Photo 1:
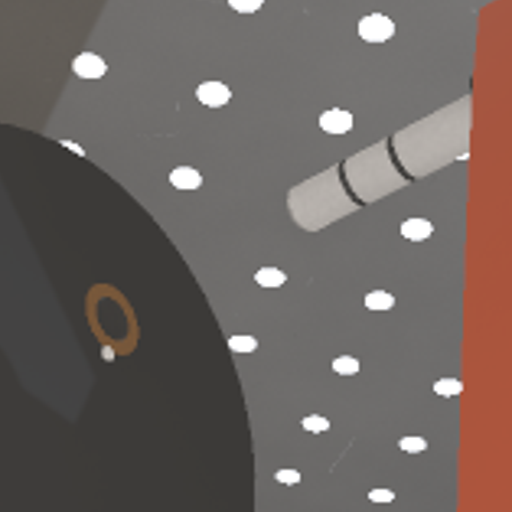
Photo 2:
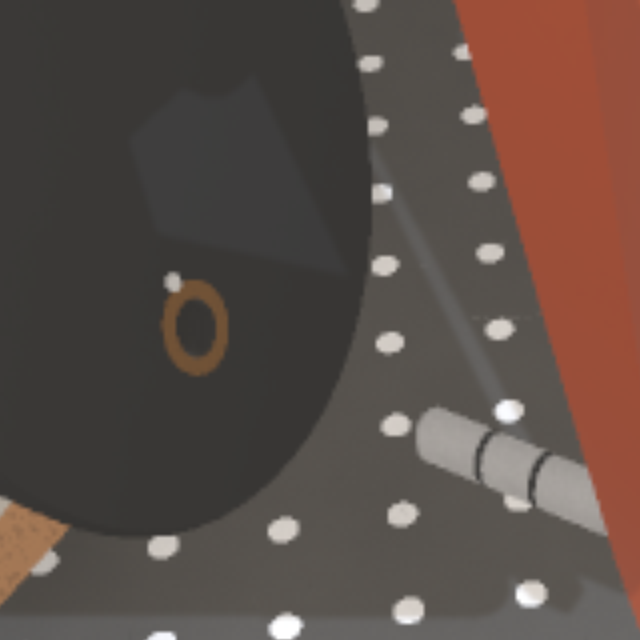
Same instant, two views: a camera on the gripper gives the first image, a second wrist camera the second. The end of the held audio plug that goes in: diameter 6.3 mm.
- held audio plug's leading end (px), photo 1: x=297, y=212
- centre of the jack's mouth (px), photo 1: x=112, y=318
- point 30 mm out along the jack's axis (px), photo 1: x=276, y=236
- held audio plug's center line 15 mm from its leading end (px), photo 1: x=391, y=163
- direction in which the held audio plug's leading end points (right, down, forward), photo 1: [-0.73, 0.44, 0.51]
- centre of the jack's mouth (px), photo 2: x=196, y=328
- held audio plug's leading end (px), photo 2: x=425, y=431
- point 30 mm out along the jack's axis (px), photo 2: x=395, y=407
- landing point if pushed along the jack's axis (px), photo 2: x=205, y=343
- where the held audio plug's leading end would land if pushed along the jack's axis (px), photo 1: x=113, y=306

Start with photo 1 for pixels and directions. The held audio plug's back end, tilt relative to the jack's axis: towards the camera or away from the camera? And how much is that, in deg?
1° away

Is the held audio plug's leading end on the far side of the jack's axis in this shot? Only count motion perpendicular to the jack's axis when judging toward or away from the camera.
yes

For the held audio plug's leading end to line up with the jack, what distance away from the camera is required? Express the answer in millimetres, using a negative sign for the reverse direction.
-1.6
